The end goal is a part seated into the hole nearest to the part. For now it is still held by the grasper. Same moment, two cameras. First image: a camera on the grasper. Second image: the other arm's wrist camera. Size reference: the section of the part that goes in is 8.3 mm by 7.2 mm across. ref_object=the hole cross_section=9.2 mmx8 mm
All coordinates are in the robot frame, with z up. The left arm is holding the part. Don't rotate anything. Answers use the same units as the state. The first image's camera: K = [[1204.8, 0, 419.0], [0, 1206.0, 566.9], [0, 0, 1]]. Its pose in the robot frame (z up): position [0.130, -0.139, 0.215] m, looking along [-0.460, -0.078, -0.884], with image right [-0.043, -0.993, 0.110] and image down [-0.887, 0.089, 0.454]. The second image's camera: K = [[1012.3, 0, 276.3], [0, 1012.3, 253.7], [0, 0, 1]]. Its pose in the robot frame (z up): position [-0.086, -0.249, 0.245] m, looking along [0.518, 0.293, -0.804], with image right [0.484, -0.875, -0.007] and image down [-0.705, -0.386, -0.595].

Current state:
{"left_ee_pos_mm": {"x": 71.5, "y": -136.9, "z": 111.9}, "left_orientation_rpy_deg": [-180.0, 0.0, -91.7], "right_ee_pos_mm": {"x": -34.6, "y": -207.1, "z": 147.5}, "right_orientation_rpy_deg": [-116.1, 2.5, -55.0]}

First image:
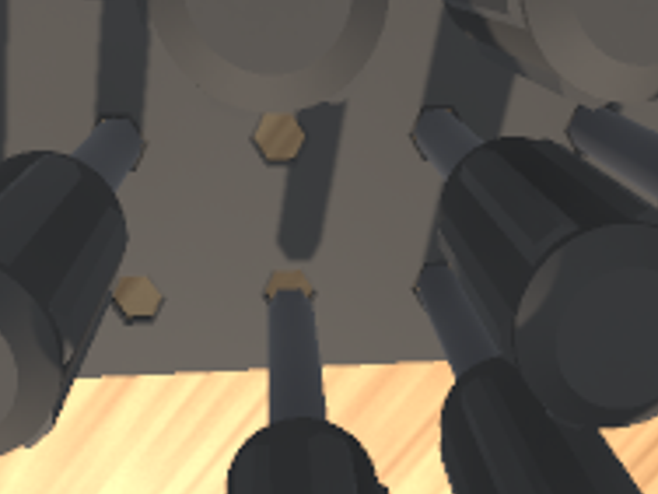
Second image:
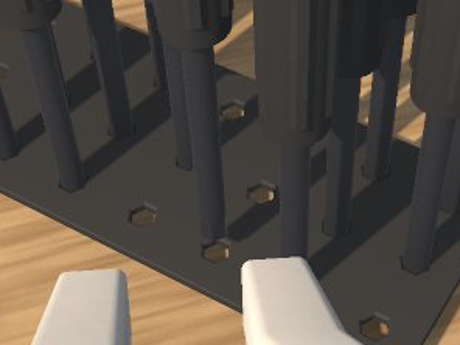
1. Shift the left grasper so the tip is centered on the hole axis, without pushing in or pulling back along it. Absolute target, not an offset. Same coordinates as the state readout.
{"x": 71.8, "y": -136.9, "z": 111.9}
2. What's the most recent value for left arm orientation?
[-180.0, 0.0, -91.7]
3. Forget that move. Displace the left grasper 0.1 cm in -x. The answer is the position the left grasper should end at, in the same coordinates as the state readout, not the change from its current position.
{"x": 70.5, "y": -136.9, "z": 111.9}
